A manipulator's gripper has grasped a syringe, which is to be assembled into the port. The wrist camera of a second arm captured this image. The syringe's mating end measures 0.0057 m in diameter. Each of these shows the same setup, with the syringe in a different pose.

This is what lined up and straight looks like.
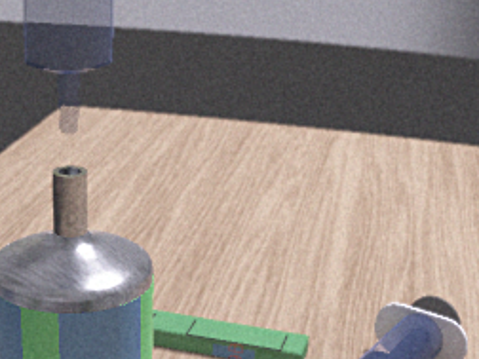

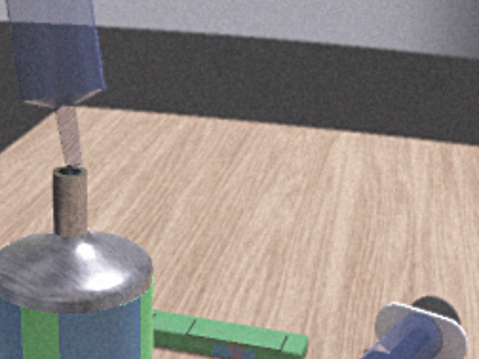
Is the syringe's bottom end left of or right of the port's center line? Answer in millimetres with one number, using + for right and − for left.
1.2
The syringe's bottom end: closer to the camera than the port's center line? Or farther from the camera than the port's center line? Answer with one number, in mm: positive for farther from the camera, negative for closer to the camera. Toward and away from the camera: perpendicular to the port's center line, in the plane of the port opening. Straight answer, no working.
0.8
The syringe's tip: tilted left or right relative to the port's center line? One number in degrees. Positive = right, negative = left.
8
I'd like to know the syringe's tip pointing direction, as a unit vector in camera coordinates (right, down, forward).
[0.14, 0.97, 0.19]
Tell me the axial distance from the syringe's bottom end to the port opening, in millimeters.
1.3

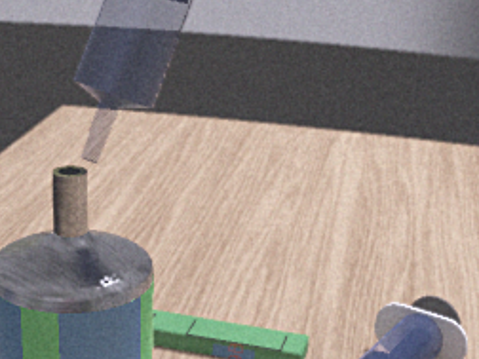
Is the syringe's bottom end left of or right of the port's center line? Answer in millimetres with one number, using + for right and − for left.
5.1
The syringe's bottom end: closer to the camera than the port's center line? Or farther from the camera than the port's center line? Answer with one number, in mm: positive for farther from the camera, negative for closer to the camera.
5.6
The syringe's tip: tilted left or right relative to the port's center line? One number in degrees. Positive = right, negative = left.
-20
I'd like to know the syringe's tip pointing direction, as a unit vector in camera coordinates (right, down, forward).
[-0.35, 0.92, 0.16]
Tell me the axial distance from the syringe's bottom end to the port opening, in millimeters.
1.1

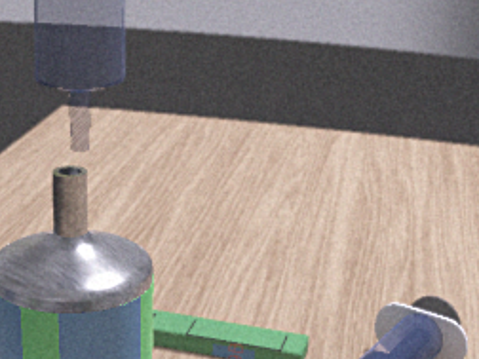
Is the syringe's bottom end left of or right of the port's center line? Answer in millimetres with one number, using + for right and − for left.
2.8
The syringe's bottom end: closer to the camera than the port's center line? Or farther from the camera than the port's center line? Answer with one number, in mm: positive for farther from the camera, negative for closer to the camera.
-3.4
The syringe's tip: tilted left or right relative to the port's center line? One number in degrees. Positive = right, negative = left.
0
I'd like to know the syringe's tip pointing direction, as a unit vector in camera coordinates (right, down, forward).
[-0.02, 0.91, 0.41]
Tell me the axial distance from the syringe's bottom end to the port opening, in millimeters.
7.1

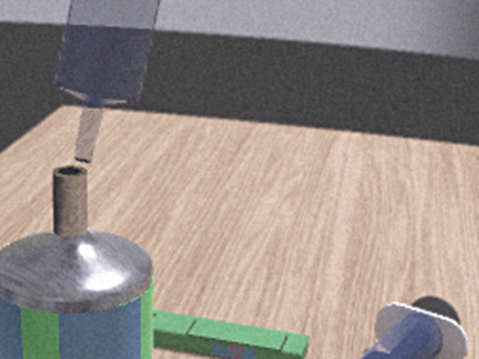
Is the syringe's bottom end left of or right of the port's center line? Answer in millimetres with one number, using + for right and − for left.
3.4
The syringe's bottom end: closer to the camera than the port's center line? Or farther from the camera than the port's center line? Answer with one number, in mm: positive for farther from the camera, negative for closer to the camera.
-0.5
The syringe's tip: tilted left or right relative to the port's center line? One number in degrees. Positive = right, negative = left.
-12
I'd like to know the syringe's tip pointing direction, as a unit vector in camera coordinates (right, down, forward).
[-0.21, 0.93, 0.29]
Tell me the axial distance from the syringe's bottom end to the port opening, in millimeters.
3.1

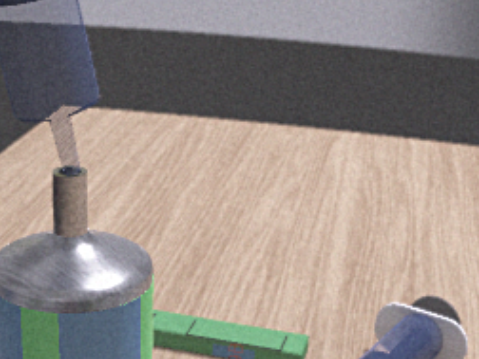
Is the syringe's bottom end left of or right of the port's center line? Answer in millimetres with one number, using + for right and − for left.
0.7
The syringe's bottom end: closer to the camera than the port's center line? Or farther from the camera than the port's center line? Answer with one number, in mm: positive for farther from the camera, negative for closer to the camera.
-1.9
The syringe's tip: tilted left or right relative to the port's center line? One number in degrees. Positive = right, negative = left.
12
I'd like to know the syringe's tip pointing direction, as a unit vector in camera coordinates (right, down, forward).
[0.18, 0.86, 0.48]
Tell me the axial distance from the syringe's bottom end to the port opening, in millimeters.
0.6

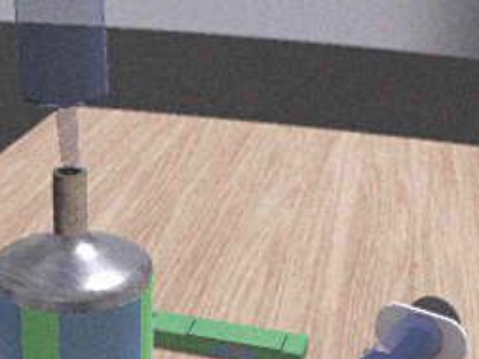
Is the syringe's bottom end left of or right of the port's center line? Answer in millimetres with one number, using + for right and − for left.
0.2
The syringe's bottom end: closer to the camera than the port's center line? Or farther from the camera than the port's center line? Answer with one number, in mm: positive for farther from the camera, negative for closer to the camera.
-0.1
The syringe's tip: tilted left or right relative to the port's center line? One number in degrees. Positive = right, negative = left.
3
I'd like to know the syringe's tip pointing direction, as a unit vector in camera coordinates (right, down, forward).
[0.04, 0.92, 0.40]
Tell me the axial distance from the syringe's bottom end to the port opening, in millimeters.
2.1

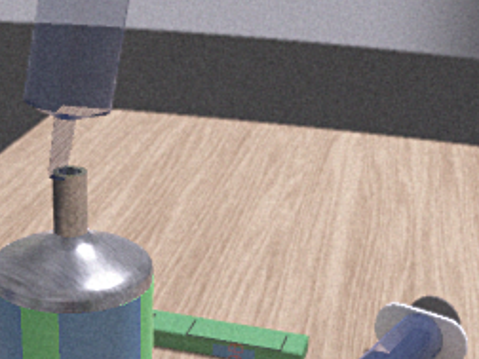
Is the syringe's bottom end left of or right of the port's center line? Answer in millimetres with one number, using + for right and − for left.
-3.4
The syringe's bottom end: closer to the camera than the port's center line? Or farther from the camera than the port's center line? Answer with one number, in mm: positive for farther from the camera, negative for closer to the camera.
-6.5
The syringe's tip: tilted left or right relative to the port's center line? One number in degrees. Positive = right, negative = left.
-9
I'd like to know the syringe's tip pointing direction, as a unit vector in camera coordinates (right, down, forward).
[-0.17, 0.94, 0.31]
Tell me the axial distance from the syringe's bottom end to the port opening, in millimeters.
0.6
